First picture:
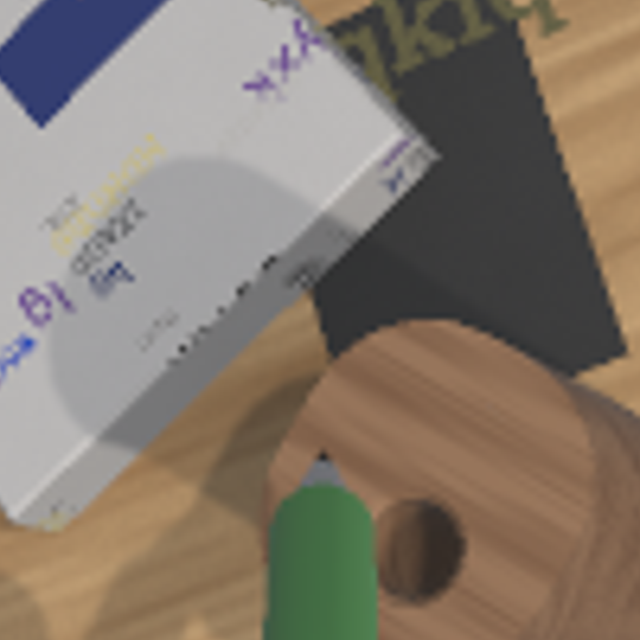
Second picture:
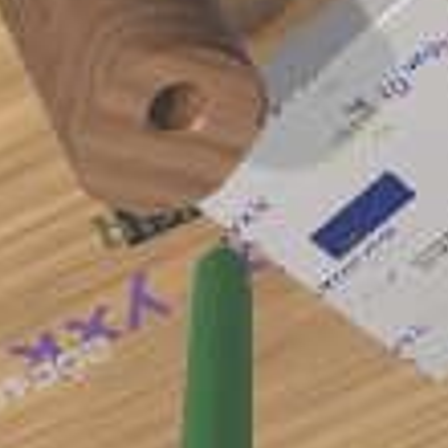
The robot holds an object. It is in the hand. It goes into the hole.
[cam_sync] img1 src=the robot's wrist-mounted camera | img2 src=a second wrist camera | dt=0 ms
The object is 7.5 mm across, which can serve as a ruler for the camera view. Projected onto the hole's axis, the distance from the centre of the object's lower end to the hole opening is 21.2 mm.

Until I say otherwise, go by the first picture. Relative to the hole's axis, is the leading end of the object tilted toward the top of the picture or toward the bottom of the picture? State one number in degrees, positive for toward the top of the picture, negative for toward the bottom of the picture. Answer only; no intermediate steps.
19
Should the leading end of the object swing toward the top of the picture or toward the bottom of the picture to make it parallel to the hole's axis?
Down
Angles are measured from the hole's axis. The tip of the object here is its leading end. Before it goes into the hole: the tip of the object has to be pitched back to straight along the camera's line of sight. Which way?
Toward the lens
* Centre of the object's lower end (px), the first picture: (323,456)
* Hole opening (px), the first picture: (408,548)
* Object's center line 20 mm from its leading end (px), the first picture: (321,547)
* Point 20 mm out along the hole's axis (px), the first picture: (318,522)
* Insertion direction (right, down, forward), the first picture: [0.37, 0.15, 0.92]
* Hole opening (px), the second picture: (179,110)
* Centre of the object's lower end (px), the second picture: (224,237)
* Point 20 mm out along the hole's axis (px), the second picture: (228,204)
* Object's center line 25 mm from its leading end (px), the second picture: (221,296)
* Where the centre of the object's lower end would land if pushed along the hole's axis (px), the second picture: (173,138)
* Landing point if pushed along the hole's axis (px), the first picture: (417,489)
